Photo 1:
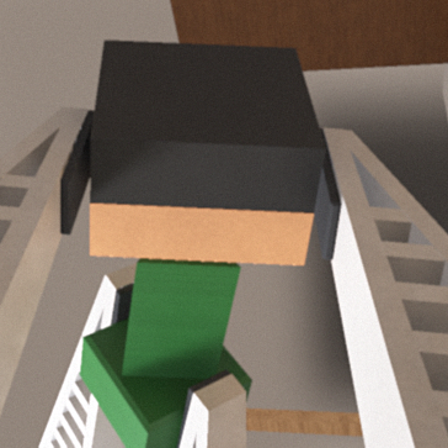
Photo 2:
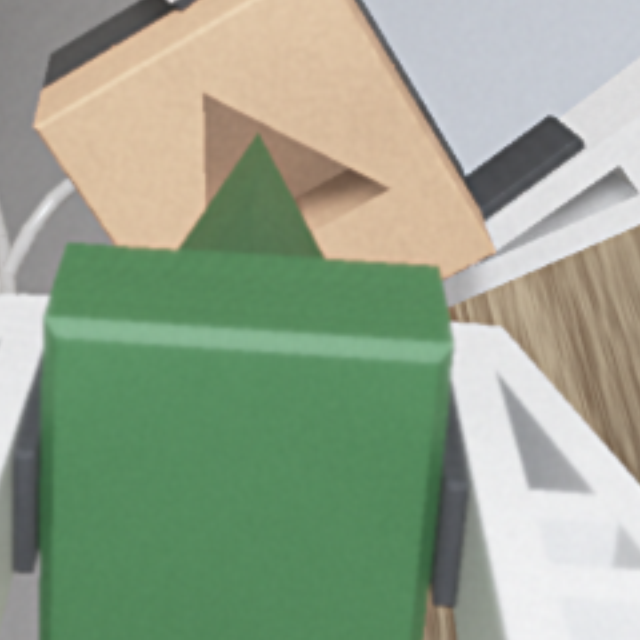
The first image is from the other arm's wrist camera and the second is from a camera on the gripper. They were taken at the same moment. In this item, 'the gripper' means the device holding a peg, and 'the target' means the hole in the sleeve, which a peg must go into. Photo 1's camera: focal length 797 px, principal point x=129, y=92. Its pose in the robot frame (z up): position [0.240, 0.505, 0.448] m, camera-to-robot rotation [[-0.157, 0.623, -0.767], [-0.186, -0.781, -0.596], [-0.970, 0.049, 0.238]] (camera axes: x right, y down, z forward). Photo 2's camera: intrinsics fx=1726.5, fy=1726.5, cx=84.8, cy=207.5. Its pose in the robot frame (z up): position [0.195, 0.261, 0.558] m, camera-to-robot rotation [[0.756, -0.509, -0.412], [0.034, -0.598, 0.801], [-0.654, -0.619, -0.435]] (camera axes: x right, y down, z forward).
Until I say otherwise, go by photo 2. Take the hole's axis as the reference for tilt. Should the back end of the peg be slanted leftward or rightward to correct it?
It should be slanted rightward.
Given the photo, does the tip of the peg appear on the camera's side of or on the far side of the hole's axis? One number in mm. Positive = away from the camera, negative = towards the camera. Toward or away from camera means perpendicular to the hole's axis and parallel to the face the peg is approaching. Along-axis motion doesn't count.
0.5
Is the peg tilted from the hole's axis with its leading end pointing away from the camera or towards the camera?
Away
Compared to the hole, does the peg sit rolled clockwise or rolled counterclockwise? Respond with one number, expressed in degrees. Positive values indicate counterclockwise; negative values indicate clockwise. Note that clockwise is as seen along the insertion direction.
-34
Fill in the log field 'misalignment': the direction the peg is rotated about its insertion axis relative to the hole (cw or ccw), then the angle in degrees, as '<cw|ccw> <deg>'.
cw 34
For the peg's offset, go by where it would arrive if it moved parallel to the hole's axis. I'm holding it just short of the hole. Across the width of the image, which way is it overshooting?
To the left.
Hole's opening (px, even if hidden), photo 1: x=193, y=200
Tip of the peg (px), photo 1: x=186, y=243
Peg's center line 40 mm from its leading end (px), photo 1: x=163, y=376
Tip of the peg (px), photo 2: x=251, y=248
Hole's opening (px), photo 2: x=266, y=191
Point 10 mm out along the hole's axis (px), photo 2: x=271, y=232
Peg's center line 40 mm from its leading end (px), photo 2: x=238, y=459
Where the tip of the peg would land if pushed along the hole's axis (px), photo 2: x=247, y=198
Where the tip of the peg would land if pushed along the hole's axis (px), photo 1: x=190, y=193
